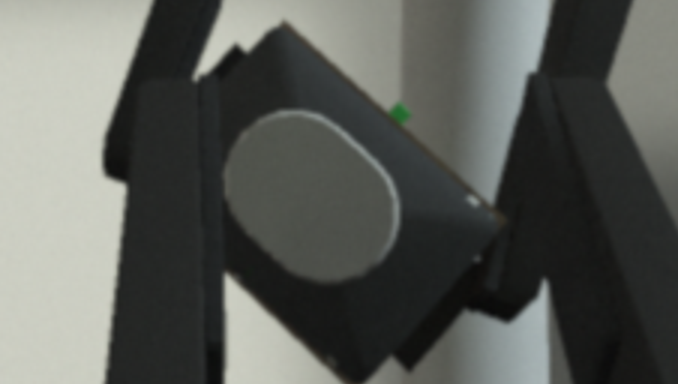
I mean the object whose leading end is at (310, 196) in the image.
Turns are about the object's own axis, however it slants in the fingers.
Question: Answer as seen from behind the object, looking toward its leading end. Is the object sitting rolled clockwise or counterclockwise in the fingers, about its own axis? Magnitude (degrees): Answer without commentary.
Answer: counterclockwise, 22.6 degrees
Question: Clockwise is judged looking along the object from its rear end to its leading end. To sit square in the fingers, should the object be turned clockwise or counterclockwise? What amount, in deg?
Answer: clockwise, 22.6 degrees
